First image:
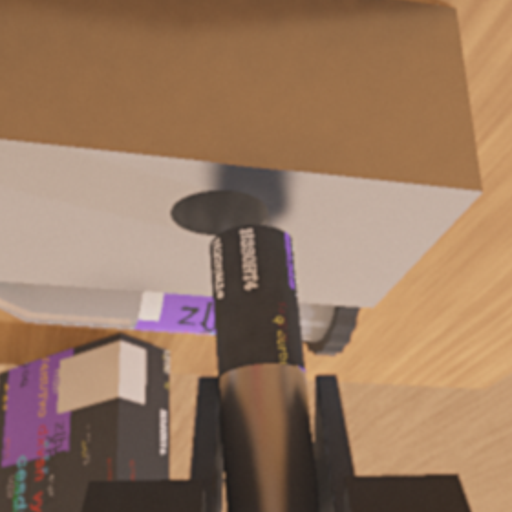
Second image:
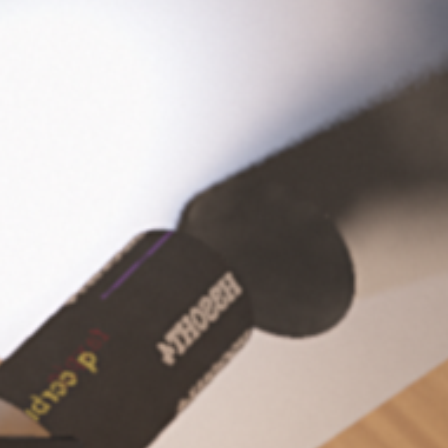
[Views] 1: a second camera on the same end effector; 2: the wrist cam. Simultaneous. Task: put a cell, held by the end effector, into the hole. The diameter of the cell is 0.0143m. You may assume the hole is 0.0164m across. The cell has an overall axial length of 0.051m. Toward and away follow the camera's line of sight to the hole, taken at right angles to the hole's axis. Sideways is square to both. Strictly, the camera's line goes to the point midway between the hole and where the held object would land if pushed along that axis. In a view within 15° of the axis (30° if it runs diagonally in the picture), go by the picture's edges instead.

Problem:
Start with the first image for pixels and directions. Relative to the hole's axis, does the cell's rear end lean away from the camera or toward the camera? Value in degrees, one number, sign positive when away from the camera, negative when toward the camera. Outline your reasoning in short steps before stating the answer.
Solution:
Tip at (250,242)
30 mm back along its center line: (264,411)
If it were straight, that would be at (256,412)
The difference has a component of 0.0 px toward the camera
At about 1.76 px/mm, that's 0.0 / 1.76 = 0.0 mm
Its rear end leans asin(0.0 / 30) = 0° that way
Answer: 0
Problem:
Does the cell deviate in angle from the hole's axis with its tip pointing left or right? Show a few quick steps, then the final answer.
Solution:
Tip at (250,242)
30 mm back along its center line: (264,411)
If it were straight, that would be at (256,412)
The difference has a component of 8.6 px right
At about 6.3 px/mm, that's 8.6 / 6.3 = 1.4 mm
Its rear end leans asin(1.4 / 30) = 3° that way, so its tip points left
Answer: Left
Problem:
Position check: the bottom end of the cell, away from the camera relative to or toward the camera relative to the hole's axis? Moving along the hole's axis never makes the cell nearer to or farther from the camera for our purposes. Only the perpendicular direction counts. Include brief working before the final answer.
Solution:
The first image: tip at (250,242), hole at (219,214)
The second image: tip at (187,291), hole at (267,261)
Let g be the gap along the axis, d the offset away from the first image's camera, and s the offset to the right in the first image
s ≈ 5.2 mm
In the first image it looks 4.9 mm out along the axis: 0.88 g + 0.47 d - 0.01 s = 4.9
In the second image it looks -3.2 mm across the axis (right is positive): -0.97 d + 0.24 s = -3.2
Solving: g = 3.2 mm, d = 4.6 mm
Answer: Away
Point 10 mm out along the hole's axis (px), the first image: (220,268)
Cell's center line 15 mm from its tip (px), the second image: (87,392)
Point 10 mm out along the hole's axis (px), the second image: (203,325)
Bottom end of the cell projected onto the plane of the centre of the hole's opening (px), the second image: (207,272)
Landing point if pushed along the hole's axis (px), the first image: (250,225)
